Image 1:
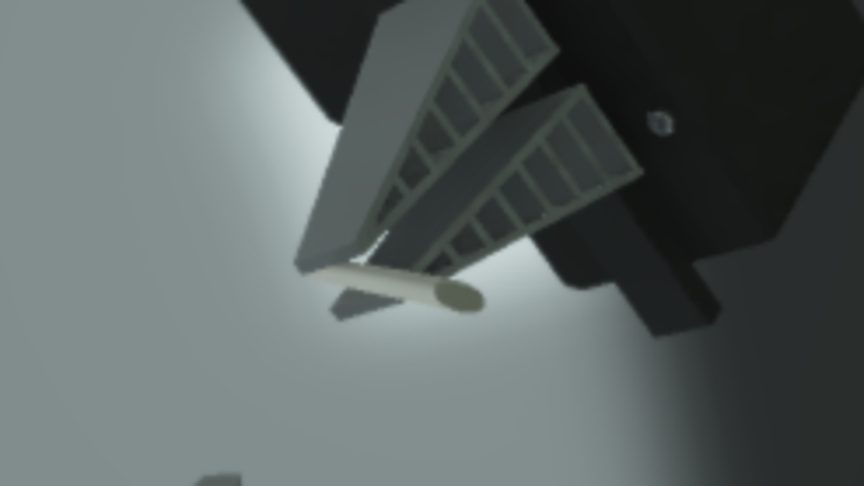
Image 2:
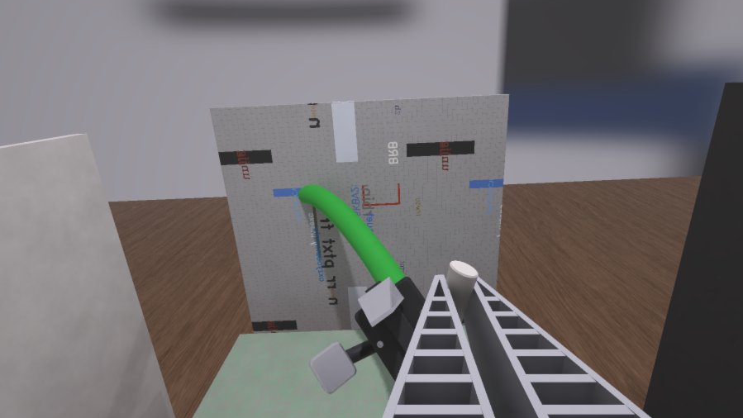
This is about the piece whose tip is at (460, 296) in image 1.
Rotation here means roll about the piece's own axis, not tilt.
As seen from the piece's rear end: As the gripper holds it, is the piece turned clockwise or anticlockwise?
clockwise
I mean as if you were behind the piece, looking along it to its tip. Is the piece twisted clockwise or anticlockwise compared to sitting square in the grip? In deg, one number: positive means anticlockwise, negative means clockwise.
-32
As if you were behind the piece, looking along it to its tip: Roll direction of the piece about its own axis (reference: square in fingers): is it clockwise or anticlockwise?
clockwise
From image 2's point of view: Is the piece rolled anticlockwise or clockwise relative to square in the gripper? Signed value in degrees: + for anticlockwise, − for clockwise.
-32
